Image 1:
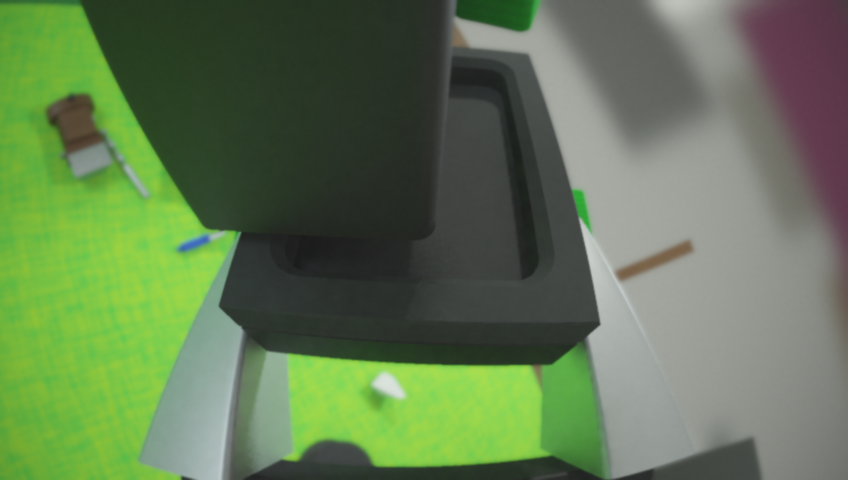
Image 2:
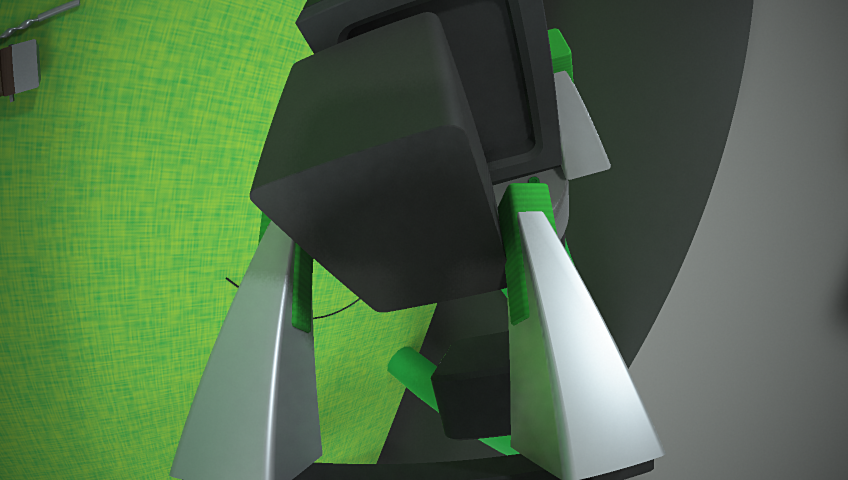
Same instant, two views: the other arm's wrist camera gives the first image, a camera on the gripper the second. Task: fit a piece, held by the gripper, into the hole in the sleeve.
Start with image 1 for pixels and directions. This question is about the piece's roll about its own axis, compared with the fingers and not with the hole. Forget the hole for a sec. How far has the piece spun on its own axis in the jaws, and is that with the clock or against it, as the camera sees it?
20 degrees against the clock
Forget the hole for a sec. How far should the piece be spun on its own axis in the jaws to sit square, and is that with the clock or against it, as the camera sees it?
20 degrees with the clock
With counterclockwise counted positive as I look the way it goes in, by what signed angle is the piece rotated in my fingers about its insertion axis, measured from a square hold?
20°
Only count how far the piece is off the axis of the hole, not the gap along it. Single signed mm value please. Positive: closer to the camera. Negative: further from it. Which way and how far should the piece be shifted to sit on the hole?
3.8
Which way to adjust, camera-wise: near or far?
Near.
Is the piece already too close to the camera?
No
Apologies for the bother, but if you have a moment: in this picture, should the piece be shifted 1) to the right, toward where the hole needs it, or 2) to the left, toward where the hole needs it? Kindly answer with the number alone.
1
